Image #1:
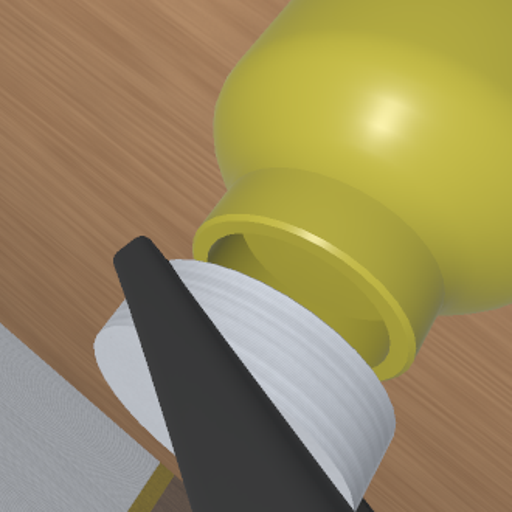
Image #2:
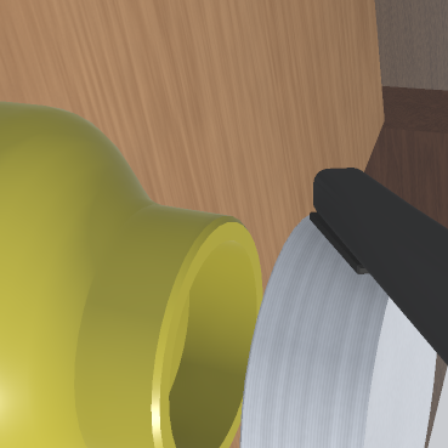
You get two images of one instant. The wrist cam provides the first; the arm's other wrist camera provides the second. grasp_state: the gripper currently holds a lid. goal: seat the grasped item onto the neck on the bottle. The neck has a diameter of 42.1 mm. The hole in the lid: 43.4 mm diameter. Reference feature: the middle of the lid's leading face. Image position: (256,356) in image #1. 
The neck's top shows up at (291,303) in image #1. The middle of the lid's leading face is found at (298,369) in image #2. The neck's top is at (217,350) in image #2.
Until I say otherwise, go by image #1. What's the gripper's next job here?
It's lined up and straight, so slide it straight on.
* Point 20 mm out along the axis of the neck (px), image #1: (236,389)
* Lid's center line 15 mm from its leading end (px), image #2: (402,394)
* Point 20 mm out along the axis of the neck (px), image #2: (346,381)
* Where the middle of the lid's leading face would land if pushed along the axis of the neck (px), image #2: (217,350)
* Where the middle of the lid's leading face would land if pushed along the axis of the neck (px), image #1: (290,303)
